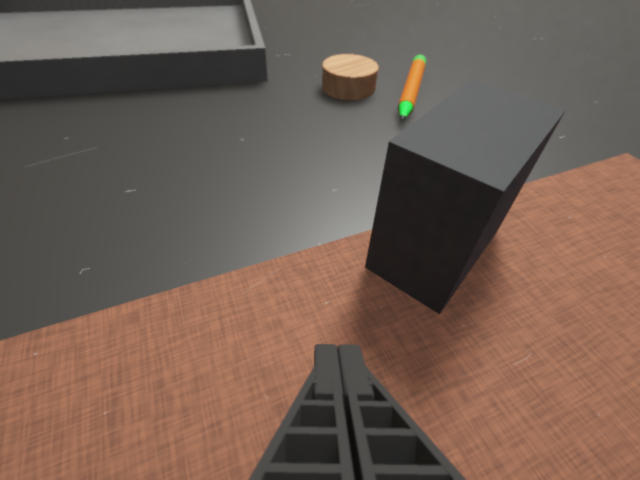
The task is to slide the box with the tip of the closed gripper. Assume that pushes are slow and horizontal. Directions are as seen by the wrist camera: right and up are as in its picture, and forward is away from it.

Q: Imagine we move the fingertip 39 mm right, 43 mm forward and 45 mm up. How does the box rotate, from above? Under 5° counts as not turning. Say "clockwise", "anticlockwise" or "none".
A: clockwise
